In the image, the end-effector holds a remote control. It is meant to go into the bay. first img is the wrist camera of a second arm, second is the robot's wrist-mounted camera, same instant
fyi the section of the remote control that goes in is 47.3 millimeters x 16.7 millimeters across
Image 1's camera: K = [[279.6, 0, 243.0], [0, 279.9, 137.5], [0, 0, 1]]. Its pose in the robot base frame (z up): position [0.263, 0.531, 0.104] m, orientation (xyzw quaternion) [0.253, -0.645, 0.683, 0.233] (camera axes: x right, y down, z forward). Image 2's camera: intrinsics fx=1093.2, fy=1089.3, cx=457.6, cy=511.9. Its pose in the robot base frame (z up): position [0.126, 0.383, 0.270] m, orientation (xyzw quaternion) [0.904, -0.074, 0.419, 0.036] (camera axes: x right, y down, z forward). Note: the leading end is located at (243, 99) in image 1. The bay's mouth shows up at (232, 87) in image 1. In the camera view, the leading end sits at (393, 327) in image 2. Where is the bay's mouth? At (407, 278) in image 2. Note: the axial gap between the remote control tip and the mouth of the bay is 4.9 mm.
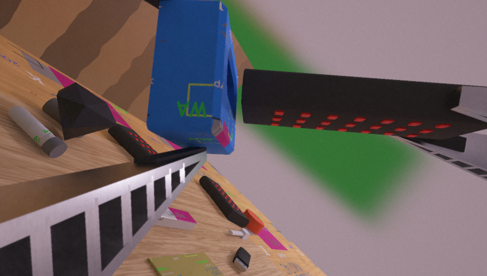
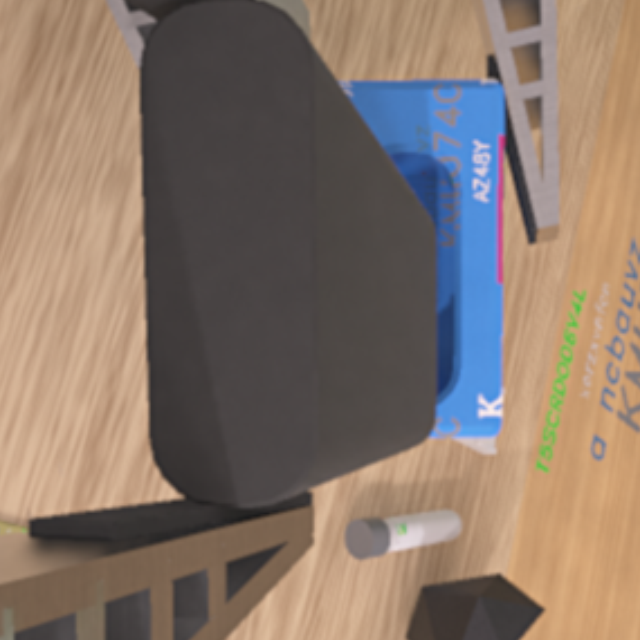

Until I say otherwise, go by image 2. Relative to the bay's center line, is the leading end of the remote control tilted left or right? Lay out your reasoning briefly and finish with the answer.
Leading end at (393, 327)
50 mm back along its center line: (344, 307)
If it were straight, that would be at (358, 302)
The difference has a component of 13.8 px left
At about 6.78 px/mm, that's 13.8 / 6.78 = 2.0 mm
Its back end leans asin(2.0 / 50) = 2° that way, so its leading end points right
Final answer: right
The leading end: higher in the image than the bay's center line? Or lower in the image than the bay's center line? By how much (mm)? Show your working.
Leading end at (393, 327), bay at (407, 278)
Gap along the axis ≈ 4.9 mm
Pushed straight in, it lands at (396, 329)
Its miss has a component of 50.7 px toward the bottom of the picture
Scale that way ≈ 5.15 px/mm
Offset = 50.7 / 5.15 = 9.8 mm
Final answer: lower, 9.8 mm
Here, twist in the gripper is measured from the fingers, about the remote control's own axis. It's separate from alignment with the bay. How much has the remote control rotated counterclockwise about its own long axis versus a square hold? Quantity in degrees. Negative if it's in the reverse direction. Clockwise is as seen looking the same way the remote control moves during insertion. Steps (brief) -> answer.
Across its leading end, its midline runs from (393, 204) to (393, 447)
Square in the fingers, that would run from (393, 204) to (394, 447)
So it's rolled about 0°
Final answer: 0
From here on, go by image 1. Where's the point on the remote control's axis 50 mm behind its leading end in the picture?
(344, 107)
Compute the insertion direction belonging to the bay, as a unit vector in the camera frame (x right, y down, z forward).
[-1.00, -0.04, 0.05]
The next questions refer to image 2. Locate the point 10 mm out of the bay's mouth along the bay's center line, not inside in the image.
(402, 272)
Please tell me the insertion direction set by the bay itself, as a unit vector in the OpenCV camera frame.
[0.04, -0.10, 0.99]
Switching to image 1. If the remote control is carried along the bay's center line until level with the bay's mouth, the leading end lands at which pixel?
(234, 98)
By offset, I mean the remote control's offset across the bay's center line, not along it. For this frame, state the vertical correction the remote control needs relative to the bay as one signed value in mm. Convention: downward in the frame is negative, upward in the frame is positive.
+5.3 mm
